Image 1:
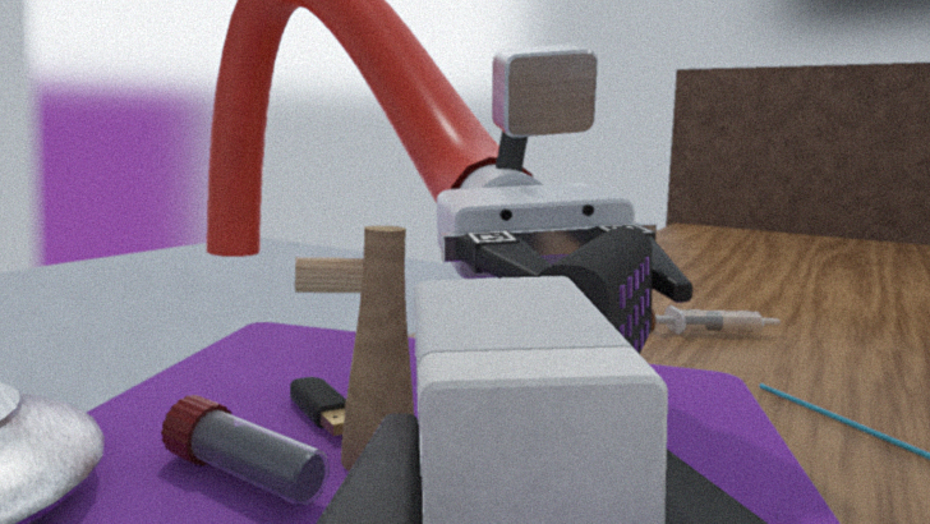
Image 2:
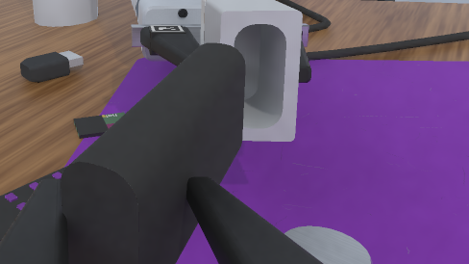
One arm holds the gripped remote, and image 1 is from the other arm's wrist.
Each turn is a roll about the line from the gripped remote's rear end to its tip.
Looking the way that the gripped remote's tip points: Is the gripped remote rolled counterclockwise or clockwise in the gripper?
Counterclockwise
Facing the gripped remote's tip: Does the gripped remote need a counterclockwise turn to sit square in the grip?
Yes
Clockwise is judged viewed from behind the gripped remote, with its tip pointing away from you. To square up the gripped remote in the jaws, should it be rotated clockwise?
Yes
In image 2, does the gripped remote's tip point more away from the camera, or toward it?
Away
